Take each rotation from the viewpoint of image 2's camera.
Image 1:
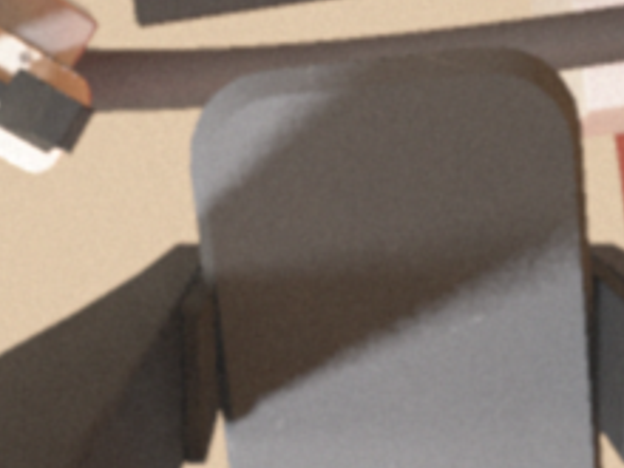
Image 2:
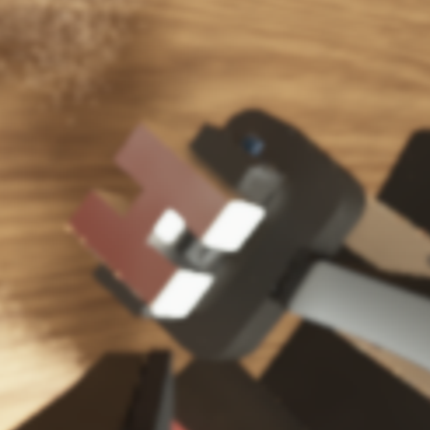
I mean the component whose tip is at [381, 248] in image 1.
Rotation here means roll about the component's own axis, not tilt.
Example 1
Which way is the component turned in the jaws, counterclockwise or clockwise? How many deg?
6 degrees clockwise
